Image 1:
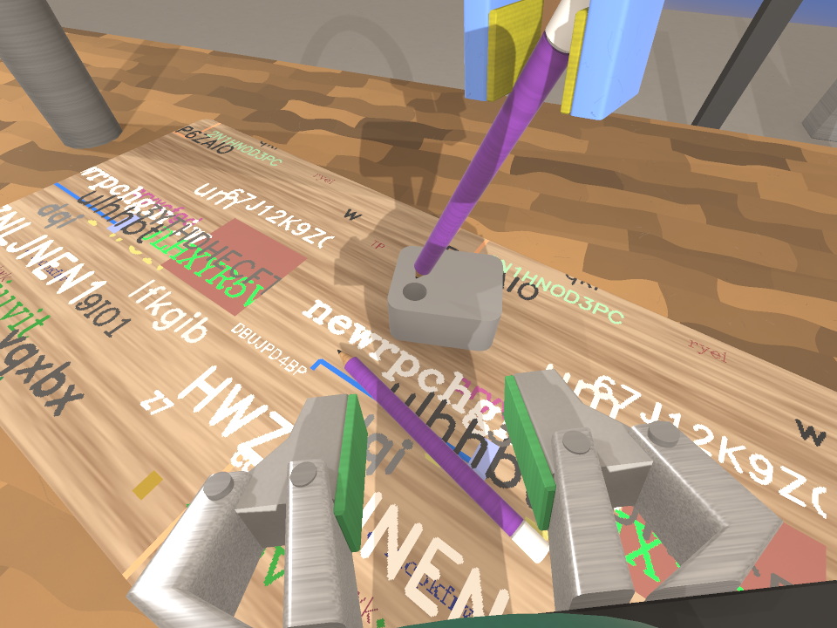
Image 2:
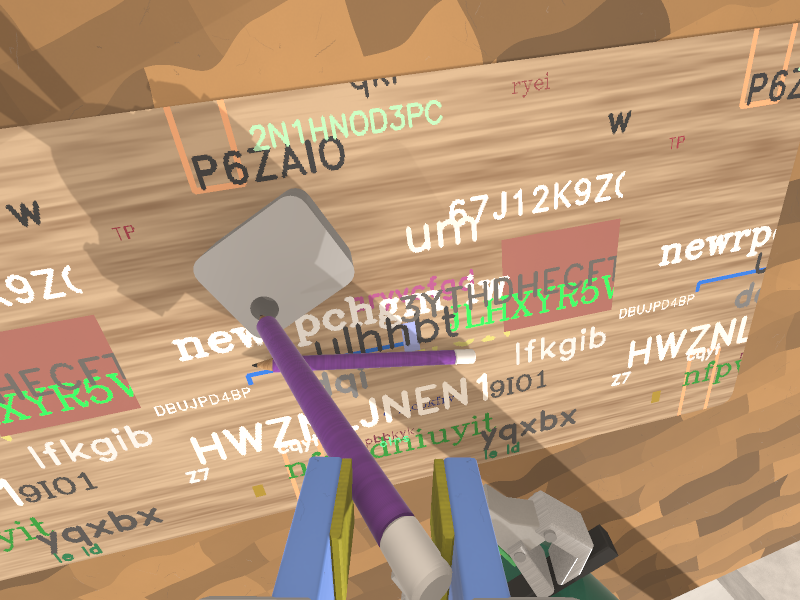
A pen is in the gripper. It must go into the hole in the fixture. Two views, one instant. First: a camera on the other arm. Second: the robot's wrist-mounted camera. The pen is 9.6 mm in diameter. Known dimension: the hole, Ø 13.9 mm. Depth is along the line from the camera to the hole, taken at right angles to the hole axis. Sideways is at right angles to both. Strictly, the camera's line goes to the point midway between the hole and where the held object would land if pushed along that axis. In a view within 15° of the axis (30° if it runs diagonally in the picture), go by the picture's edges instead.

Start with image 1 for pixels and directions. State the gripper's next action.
Swing the pen's tail end 16 degrees left and 15 degrees away from the camera, pivoting on its leading end. Then slide it straight in.
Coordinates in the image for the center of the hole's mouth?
(414, 291)
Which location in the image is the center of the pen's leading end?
(416, 277)
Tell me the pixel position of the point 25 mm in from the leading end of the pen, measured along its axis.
(430, 254)
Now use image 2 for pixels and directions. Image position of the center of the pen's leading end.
(261, 315)
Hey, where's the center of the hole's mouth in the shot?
(264, 309)
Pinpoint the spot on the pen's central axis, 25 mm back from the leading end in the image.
(274, 337)
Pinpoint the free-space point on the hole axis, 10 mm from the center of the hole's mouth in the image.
(261, 317)
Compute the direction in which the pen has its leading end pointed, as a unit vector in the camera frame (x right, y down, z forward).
[-0.52, -0.33, 0.79]
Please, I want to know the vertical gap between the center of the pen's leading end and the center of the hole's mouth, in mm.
10.4
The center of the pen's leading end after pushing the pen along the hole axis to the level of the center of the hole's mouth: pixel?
(264, 307)
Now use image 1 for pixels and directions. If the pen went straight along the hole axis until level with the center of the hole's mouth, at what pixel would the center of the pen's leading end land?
(416, 290)
